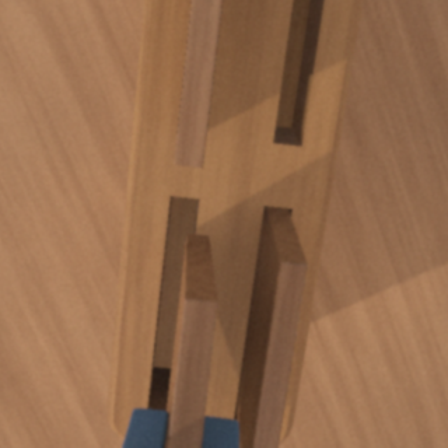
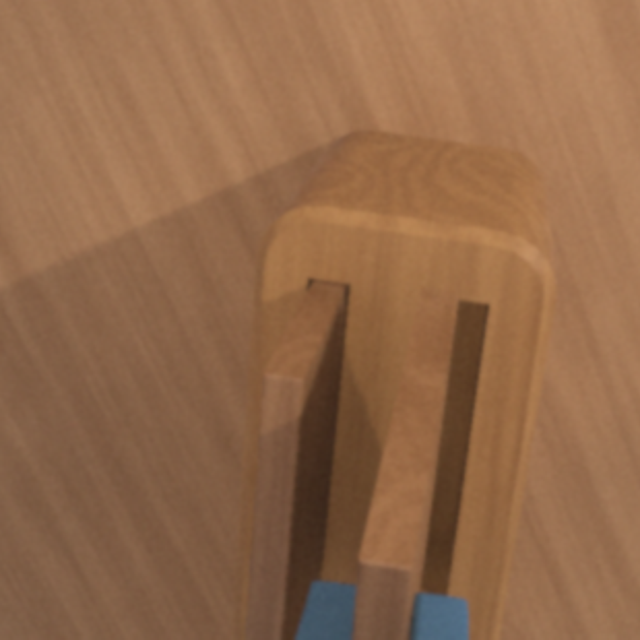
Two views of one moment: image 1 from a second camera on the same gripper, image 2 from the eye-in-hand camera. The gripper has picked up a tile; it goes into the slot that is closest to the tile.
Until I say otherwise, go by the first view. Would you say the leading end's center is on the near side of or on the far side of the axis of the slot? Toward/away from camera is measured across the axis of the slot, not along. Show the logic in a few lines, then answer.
The first view: leading end at [184, 351], slot at [172, 309]
The second view: leading end at [423, 434], slot at [446, 458]
Let g be the gap along the axis, d the offset away from the first view's camera, and s the offset to the right in the first view
s ≈ 3.4 mm
In the first view it looks 8.0 mm out along the axis: 0.5 g + 0.87 d - 0.02 s = 8.0
In the second view it looks -2.7 mm out along the axis: 0.58 g - 0.82 d + 0.02 s = -2.7
Solving: g = 4.6 mm, d = 6.6 mm
Final answer: Far side
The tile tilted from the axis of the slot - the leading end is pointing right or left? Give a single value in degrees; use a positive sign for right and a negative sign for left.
-1
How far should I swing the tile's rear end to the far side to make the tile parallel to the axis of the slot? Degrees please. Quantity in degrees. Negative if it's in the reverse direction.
+10
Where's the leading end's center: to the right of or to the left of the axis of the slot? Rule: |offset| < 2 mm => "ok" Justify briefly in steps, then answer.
Leading end at [184, 351], slot at [172, 309]
Gap along the axis ≈ 4.6 mm
Pushed straight in, it lands at [185, 338]
Its miss has a component of 15.9 px right
Scale that way ≈ 4.68 px/mm
Offset = 15.9 / 4.68 = 3.4 mm
Final answer: Right
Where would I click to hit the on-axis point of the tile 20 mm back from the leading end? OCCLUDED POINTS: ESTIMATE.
[183, 399]
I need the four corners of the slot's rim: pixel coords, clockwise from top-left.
[170, 195], [199, 198], [173, 414], [146, 412]
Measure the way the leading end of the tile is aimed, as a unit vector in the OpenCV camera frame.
[-0.06, -0.03, 1.00]
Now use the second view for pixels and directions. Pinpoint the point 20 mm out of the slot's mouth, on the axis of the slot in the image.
[432, 556]
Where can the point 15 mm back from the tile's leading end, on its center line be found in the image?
[407, 522]
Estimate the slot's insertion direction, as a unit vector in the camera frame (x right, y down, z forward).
[0.07, -0.27, 0.96]
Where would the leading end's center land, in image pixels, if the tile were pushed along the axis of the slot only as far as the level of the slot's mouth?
[426, 416]
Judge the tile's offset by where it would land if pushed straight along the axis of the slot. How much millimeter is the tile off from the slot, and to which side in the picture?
3.7 mm to the left
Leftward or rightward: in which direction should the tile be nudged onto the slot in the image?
Rightward
